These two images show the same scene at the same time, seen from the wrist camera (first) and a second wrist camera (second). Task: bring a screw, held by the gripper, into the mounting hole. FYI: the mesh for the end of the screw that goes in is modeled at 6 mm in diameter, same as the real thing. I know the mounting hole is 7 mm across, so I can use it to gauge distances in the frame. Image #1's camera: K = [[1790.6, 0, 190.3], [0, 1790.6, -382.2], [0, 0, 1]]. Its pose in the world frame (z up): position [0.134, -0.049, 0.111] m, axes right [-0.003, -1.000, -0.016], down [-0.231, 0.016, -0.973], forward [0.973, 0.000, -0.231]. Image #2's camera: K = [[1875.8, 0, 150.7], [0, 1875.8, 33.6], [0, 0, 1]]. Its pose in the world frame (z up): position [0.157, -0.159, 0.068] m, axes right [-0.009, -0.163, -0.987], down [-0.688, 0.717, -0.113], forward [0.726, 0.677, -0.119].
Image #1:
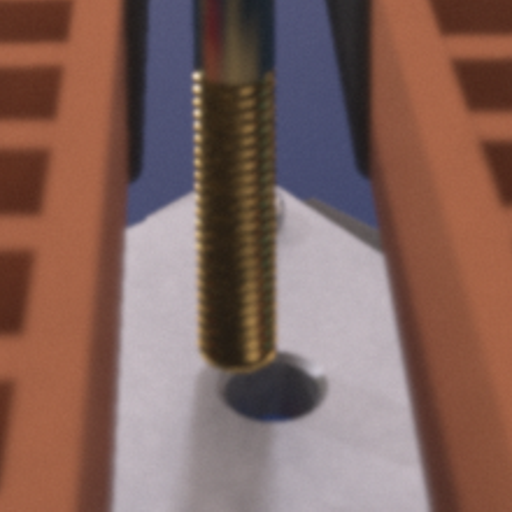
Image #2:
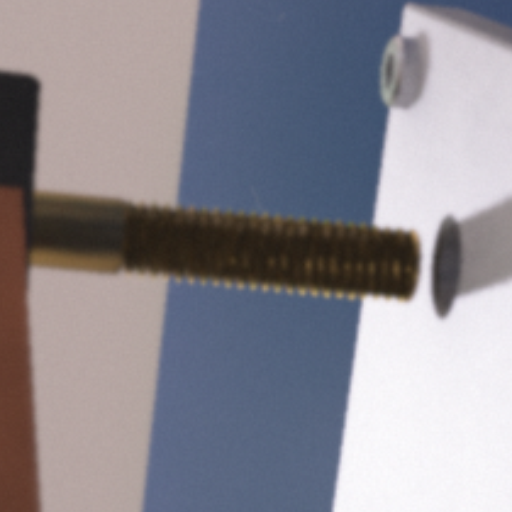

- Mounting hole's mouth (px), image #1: x=272, y=385
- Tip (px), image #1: x=237, y=349
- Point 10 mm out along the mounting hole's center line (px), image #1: x=271, y=262
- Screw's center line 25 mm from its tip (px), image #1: x=234, y=36
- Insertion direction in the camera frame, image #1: [0.02, 0.97, 0.23]
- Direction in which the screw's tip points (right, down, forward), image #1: [0.02, 0.97, 0.23]
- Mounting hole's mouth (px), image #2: x=445, y=266
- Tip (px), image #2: x=412, y=266
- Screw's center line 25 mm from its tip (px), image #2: x=91, y=234
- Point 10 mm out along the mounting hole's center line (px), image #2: x=316, y=253
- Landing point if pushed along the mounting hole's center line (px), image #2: x=434, y=268
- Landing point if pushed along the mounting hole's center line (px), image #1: x=237, y=370
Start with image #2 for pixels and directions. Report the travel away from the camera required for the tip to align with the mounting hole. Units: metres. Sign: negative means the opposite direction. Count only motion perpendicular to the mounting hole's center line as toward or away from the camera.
-0.0030
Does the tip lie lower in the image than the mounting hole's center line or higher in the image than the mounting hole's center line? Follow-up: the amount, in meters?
Lower, 0.0002 m
